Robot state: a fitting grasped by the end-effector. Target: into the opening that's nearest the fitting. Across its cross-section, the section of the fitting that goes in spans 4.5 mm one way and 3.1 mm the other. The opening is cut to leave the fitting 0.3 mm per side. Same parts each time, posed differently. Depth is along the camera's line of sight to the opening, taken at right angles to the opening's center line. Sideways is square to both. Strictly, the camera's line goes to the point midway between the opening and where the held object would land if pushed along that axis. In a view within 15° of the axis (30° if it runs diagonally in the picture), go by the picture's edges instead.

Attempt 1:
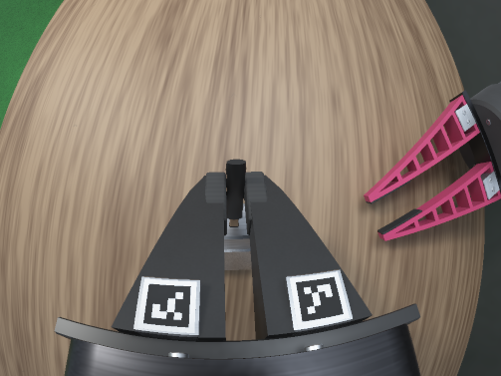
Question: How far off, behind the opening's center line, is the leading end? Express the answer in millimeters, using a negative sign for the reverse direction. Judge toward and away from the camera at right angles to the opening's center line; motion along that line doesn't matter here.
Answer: 0.0
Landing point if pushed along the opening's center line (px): (234, 224)
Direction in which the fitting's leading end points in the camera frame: [-0.01, 0.79, 0.62]

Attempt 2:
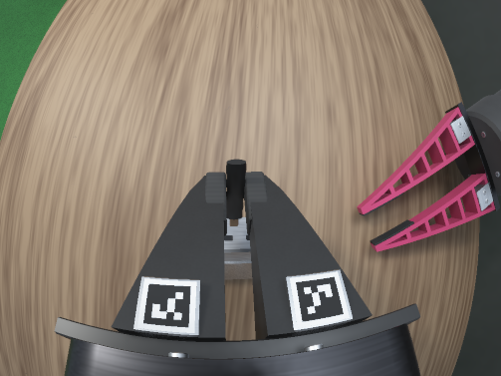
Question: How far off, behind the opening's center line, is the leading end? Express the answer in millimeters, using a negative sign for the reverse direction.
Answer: +2.7
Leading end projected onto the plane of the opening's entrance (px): (233, 234)
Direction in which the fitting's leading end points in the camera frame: [-0.01, 0.79, 0.62]

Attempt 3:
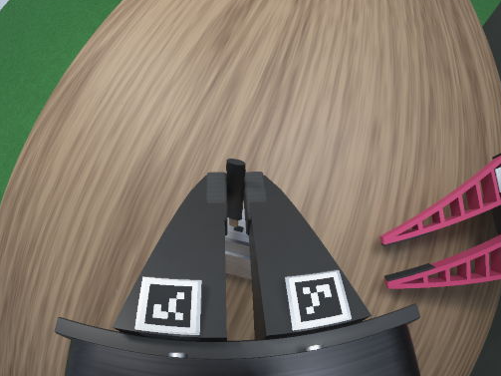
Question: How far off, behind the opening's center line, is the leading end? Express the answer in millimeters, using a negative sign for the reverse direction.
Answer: +0.4
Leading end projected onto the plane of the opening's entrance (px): (233, 227)
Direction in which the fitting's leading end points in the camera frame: [-0.01, 0.79, 0.62]

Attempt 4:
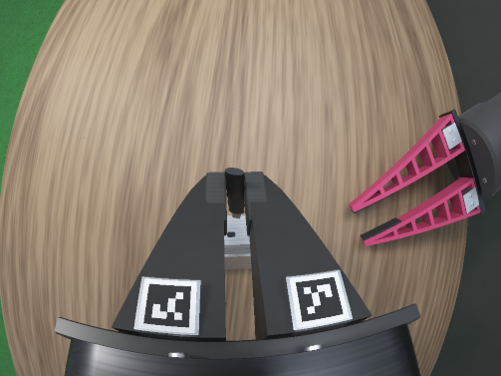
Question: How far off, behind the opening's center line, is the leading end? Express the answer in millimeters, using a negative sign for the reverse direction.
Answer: -0.5
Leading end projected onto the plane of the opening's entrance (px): (235, 235)
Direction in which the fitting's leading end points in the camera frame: [0.05, 0.62, 0.78]

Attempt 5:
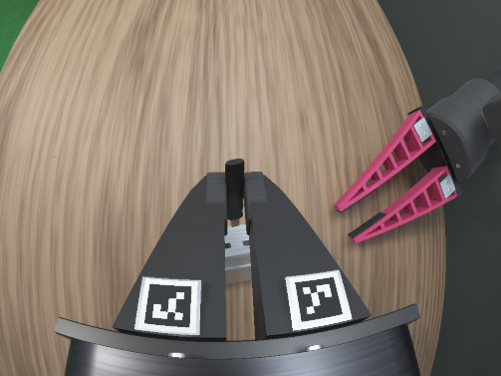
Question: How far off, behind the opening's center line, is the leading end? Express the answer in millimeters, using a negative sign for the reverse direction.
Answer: +1.1
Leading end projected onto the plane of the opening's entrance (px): (231, 245)
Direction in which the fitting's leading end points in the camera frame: [0.02, 0.79, 0.62]

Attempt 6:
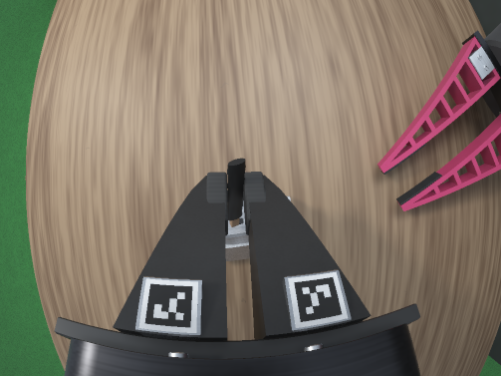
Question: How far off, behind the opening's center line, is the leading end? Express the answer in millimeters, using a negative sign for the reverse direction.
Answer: -3.1
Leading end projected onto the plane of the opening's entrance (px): (236, 228)
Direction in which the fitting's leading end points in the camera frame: [-0.01, 0.79, 0.62]

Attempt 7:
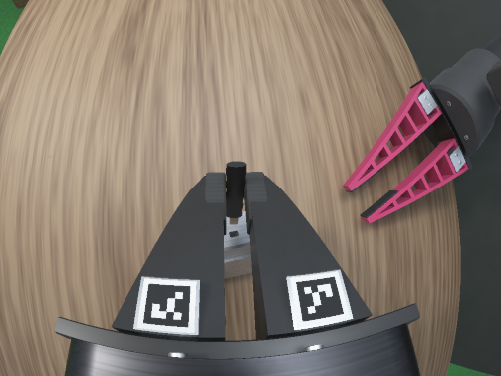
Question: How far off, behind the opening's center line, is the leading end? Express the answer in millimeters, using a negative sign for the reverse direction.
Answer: +2.6
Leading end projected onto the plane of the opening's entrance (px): (233, 230)
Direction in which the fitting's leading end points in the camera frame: [-0.01, 0.75, 0.66]

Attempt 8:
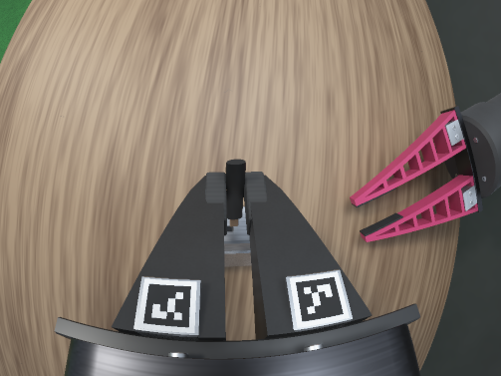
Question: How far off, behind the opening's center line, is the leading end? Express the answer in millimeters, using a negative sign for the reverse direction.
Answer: 0.0
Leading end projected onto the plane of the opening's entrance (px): (232, 229)
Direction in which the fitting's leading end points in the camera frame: [-0.01, 0.79, 0.62]
